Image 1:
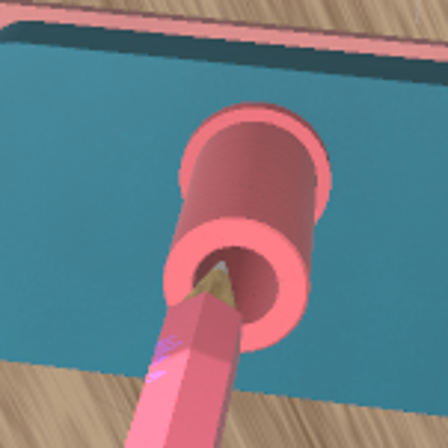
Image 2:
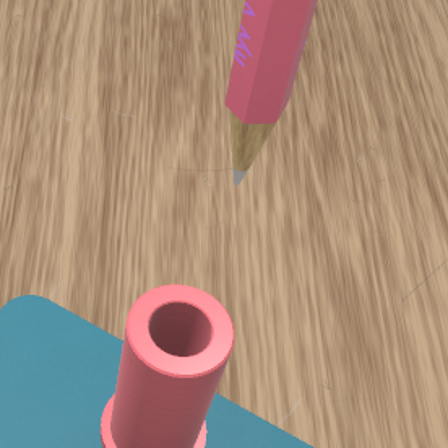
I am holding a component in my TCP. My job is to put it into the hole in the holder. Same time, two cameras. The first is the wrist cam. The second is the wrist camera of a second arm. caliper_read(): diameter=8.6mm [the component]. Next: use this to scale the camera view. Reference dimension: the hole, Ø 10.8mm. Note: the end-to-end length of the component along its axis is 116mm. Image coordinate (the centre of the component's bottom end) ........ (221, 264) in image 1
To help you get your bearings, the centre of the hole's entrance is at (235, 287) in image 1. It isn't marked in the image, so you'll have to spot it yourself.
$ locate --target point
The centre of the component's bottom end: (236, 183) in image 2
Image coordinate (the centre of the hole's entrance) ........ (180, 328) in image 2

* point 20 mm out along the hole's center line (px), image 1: (223, 356)
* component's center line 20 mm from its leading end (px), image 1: (200, 347)
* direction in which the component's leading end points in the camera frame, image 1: [0.19, -0.32, 0.93]
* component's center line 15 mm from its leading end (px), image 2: (254, 109)
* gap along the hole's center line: 23.9 mm
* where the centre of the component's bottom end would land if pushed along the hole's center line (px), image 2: (209, 273)
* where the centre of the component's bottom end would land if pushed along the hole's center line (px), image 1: (236, 190)
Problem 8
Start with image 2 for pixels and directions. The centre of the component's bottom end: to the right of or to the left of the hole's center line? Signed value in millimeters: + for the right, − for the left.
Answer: 2.2
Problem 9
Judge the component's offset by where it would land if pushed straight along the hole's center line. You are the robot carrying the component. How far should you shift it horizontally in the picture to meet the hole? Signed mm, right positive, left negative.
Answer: -2.2 mm
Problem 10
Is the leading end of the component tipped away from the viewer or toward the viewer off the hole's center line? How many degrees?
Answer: 1° away
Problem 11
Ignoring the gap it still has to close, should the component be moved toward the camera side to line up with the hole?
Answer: Yes
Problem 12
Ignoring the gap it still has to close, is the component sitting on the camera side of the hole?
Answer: No
